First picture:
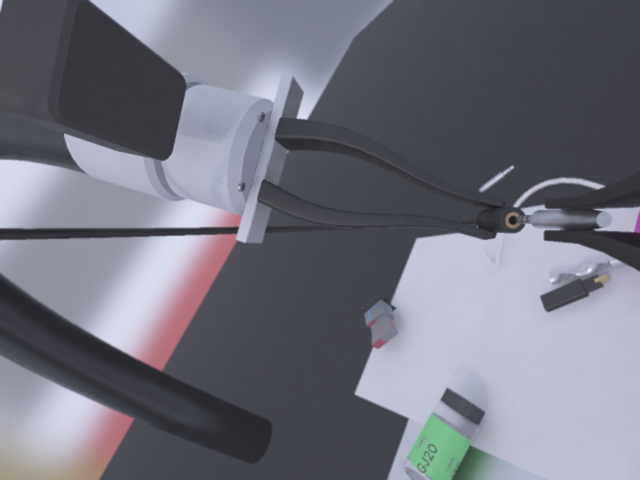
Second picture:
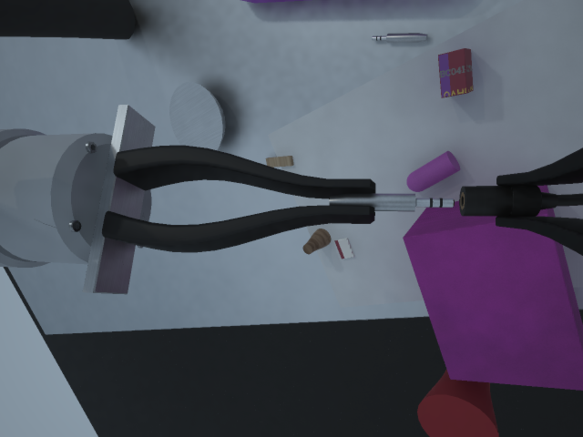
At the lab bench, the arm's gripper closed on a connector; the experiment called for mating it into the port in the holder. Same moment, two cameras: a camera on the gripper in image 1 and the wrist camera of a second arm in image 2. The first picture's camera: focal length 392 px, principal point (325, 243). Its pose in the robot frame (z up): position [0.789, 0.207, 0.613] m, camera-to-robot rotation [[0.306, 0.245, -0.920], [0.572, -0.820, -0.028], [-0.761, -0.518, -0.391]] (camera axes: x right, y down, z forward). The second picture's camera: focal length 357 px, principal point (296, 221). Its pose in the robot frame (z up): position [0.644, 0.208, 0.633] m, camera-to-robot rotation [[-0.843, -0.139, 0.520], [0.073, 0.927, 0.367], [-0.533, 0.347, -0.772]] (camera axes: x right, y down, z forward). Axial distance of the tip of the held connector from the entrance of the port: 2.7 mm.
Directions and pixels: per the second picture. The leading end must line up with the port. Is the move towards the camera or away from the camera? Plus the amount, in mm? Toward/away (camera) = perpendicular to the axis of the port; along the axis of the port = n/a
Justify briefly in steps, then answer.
The second picture: leading end at (453, 203), port at (462, 201)
The first picture: leading end at (519, 219), port at (513, 220)
Let g be the gap along the axis, d the offset away from the second picture's camera, and s the offset downward in the second picture
s ≈ 0.7 mm
In the second picture it looks 2.9 mm out along the axis: 0.98 g + 0.21 d = 2.9
In the first picture it looks 2.5 mm out along the axis: 0.45 g + 0.85 d + 0.26 s = 2.5
Solving: g = 2.7 mm, d = 1.3 mm
Answer: Towards, 1.3 mm
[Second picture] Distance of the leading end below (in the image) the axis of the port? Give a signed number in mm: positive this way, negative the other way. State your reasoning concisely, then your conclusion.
Leading end at (453, 203), port at (462, 201)
Gap along the axis ≈ 2.7 mm
Pushed straight in, it lands at (461, 203)
Its miss has a component of 1.9 px down in the image
Scale that way ≈ 2.69 px/mm
Offset = 1.9 / 2.69 = 0.7 mm
Answer: 0.7
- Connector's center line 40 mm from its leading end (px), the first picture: (588, 219)
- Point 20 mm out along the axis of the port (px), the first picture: (540, 219)
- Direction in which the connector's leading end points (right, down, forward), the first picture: [-0.02, -0.06, 1.00]
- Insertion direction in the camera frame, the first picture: [-0.02, -0.05, 1.00]
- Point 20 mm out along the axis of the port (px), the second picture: (406, 201)
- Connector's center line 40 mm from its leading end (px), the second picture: (346, 202)
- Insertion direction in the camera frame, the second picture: [0.98, 0.01, -0.22]
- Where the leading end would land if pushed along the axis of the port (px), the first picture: (516, 219)
